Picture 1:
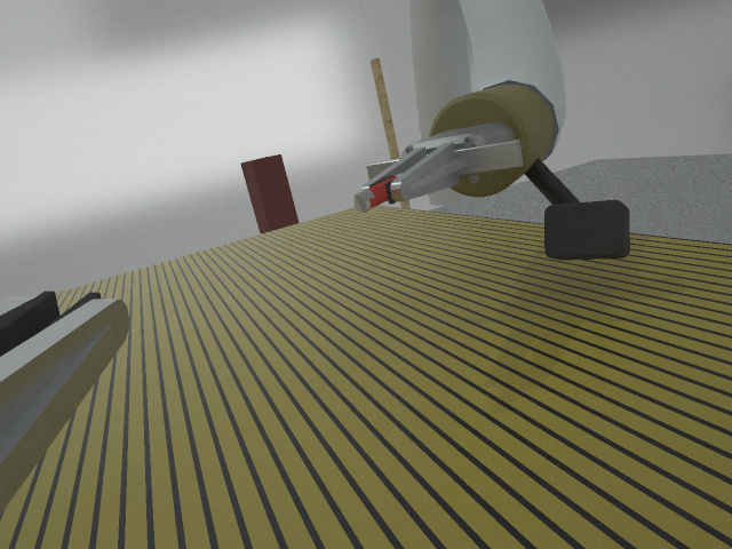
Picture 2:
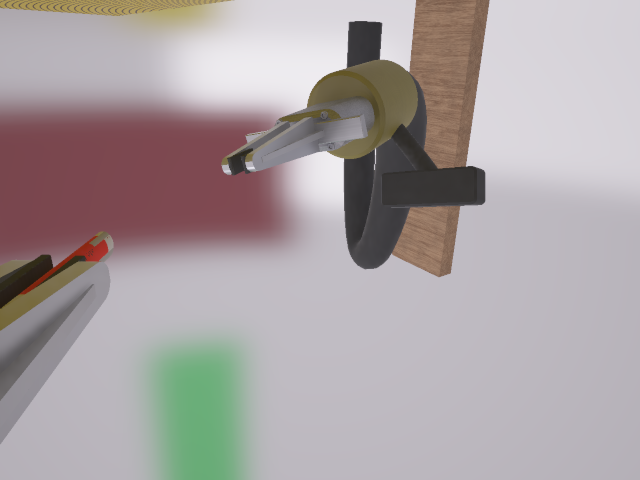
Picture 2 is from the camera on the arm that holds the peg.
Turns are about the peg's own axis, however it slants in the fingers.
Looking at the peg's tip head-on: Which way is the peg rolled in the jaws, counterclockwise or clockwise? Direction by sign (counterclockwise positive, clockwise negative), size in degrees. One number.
13
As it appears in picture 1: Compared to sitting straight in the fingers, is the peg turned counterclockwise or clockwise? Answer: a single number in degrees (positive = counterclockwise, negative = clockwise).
13
